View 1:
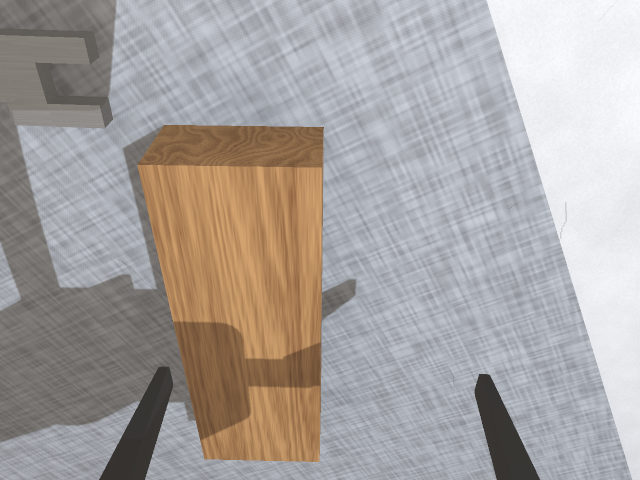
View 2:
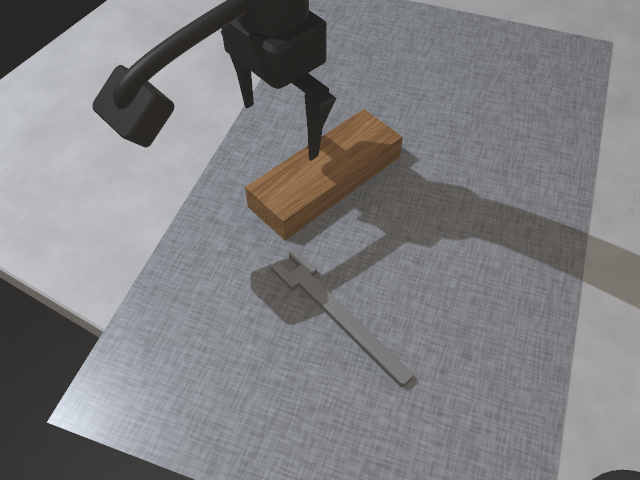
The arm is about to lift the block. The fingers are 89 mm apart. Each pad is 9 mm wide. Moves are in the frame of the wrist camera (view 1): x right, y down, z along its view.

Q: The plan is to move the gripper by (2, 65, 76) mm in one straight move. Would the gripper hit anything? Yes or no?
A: No
